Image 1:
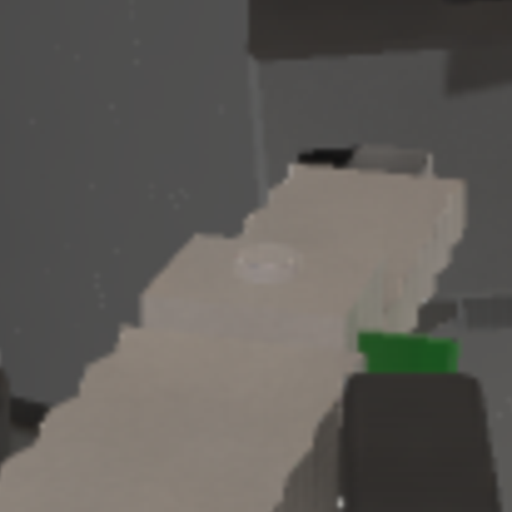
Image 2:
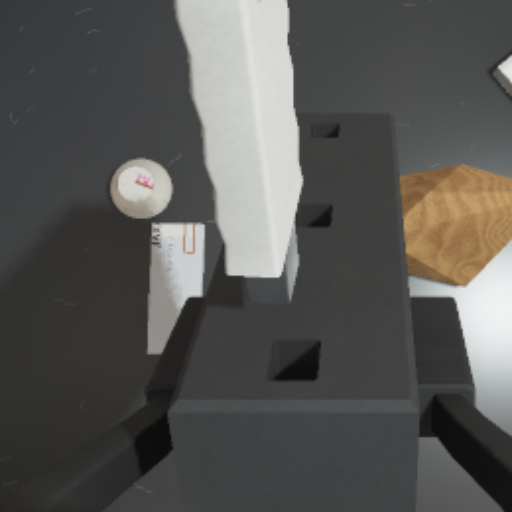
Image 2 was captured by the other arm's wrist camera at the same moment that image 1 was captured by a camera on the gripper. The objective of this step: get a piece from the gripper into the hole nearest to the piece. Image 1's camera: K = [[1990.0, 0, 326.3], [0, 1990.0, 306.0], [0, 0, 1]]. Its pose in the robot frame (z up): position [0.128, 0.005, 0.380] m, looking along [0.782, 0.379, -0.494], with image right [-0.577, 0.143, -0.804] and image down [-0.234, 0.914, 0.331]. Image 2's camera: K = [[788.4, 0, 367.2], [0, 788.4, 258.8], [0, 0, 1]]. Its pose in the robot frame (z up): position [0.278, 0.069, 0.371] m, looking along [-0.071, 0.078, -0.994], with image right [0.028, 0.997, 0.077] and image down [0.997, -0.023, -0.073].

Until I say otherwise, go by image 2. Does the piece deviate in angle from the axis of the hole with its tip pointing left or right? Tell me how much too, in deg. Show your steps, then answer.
Tip at (274, 282)
30 mm back along its center line: (243, 54)
If it were straight, that would be at (256, 22)
The difference has a component of 13.2 px left
At about 10.73 px/mm, that's 13.2 / 10.73 = 1.2 mm
Its tail end leans asin(1.2 / 30) = 2° that way, so its tip points right
=> right, 2°
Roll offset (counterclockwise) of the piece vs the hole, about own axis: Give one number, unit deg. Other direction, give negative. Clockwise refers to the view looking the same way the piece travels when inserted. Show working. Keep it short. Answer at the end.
Across its tip, its midline runs from (254, 281) to (294, 284)
Matched to the hole, that would run from (253, 283) to (295, 282)
So it's rolled about 5° clockwise
=> -5
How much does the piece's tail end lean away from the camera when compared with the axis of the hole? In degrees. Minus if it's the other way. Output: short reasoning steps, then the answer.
If it were straight, the piece would be seen about 59° from end-on
It's seen about 44° from end-on
Its tail end leans 59 - 44 = 15° towards the camera, so its tip points away from the camera
=> -15
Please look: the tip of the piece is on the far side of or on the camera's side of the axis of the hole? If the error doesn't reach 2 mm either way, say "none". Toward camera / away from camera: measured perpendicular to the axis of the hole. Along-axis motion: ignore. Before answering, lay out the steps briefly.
Image 2: tip at (274, 282), hole at (294, 359)
Image 1: tip at (396, 171), hole at (339, 177)
Let g be the gap along the axis, d the offset away from image 2's camera, and s the offset to the right in image 2
s ≈ -1.7 mm
In image 2 it looks 9.1 mm out along the axis: 0.8 g + 0.6 d + 0.01 s = 9.1
In image 1 it looks 5.4 mm across the axis (right is positive): 1.0 d + 0.09 s = 5.4
Solving: g = 7.2 mm, d = 5.6 mm
=> far side
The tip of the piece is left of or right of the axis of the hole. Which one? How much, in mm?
left, 1.7 mm
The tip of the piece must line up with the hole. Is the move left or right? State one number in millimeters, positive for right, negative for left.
+1.7
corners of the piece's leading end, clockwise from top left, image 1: (361, 143), (433, 150), (431, 199), (360, 192)
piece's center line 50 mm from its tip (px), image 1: (256, 379)
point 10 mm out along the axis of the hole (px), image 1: (342, 209)
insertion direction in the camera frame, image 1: [-0.03, -0.36, 0.93]
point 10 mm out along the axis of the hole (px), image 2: (290, 286)
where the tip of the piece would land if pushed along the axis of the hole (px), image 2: (277, 333)
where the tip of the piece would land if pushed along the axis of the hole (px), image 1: (392, 149)
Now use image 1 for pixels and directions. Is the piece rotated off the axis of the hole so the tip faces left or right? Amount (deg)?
right, 15°
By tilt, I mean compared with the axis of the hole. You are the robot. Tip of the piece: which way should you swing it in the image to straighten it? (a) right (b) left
b
